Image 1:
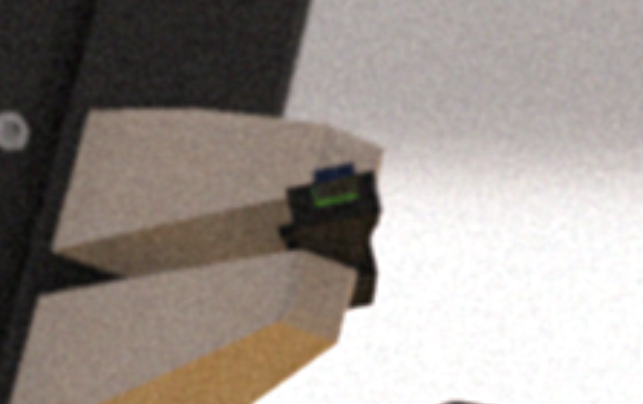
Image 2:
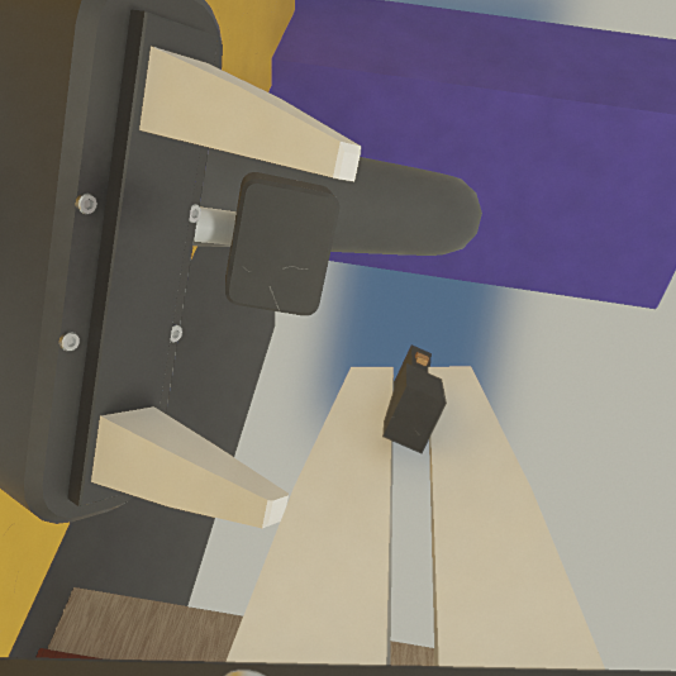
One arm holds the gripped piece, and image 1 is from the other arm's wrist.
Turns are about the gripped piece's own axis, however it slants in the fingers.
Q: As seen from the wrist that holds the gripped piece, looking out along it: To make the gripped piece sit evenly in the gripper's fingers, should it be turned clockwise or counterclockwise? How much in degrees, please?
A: 25° counterclockwise

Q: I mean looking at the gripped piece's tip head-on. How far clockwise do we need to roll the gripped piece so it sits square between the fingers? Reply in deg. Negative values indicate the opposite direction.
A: 25
